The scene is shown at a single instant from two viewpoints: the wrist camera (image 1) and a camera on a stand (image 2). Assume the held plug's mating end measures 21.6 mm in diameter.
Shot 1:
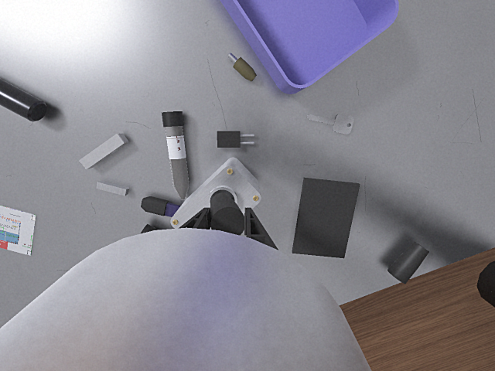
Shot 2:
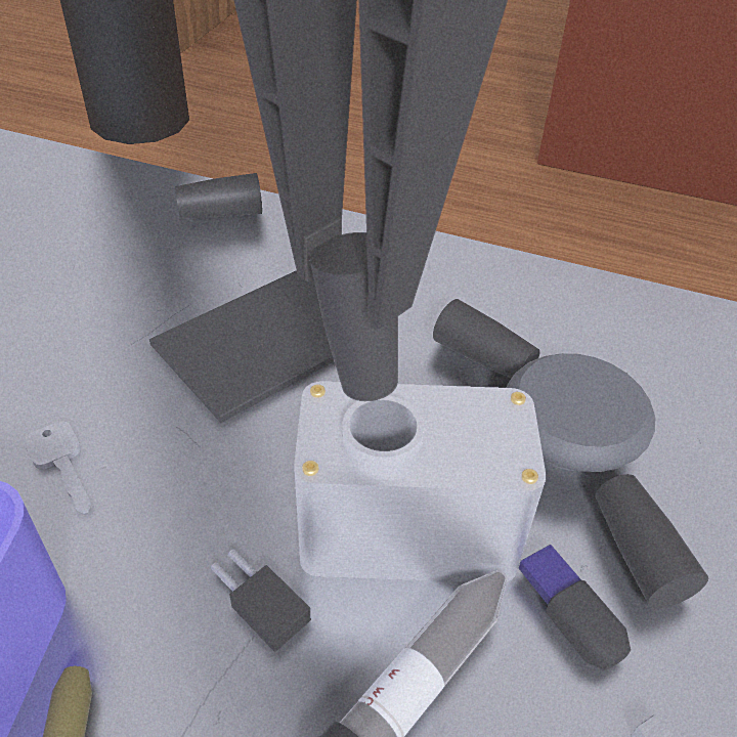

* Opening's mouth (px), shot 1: (222, 201)
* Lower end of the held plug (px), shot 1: (221, 203)
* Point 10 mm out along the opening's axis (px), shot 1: (221, 205)
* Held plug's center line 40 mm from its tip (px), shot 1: (227, 220)
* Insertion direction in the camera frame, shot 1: [0.00, -0.24, 0.97]
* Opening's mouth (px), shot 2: (383, 424)
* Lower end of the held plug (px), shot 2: (369, 383)
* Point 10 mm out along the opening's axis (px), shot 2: (384, 404)
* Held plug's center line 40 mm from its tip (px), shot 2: (353, 271)
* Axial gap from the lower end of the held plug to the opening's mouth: 23.3 mm
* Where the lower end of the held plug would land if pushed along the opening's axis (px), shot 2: (367, 431)
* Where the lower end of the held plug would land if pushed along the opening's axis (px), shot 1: (224, 195)

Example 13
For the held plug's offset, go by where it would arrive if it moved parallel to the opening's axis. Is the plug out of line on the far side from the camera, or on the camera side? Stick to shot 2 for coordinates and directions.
On the camera side, 3.4 mm.

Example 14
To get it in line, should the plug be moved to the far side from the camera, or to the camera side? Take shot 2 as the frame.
To the far side from the camera, 3.4 mm.

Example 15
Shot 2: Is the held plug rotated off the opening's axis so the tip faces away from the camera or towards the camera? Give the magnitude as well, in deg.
Towards, 7.0°
